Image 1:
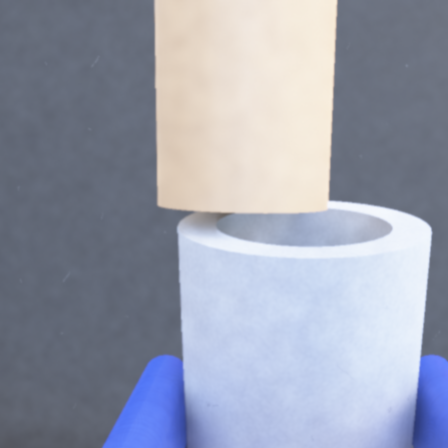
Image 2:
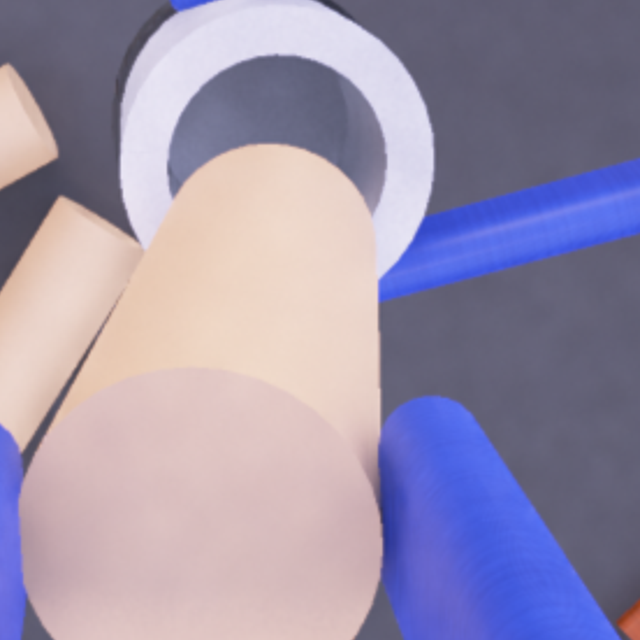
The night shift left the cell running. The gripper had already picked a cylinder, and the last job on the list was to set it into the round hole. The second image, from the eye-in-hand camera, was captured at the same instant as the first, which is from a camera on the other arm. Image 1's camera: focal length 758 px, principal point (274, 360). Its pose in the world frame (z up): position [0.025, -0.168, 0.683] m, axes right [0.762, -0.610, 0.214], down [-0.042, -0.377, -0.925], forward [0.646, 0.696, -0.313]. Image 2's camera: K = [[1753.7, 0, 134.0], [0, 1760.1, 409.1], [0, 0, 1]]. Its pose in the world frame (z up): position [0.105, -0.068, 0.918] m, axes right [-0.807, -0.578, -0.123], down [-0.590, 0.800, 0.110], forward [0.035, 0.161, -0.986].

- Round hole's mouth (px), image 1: (304, 224)
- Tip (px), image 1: (243, 206)
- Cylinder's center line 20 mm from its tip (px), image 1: (244, 90)
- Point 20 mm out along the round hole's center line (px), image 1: (307, 107)
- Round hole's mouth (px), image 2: (277, 166)
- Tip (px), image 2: (268, 251)
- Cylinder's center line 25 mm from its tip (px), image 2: (257, 294)
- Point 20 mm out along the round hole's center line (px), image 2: (289, 189)
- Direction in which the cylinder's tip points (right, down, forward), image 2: [0.13, -0.30, 0.94]
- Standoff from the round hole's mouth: 2.2 mm
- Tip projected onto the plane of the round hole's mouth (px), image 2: (266, 248)
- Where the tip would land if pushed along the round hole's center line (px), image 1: (243, 218)

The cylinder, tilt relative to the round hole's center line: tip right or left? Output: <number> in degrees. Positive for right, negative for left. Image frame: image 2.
8

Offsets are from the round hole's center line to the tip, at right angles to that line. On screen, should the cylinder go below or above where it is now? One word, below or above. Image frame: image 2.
above

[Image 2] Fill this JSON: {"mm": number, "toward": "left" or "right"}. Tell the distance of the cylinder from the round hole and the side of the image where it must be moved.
{"mm": 1.2, "toward": "right"}

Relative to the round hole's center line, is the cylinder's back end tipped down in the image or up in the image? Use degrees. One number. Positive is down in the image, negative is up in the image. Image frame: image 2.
1

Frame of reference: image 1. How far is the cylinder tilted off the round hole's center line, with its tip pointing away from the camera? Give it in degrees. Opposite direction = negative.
-8
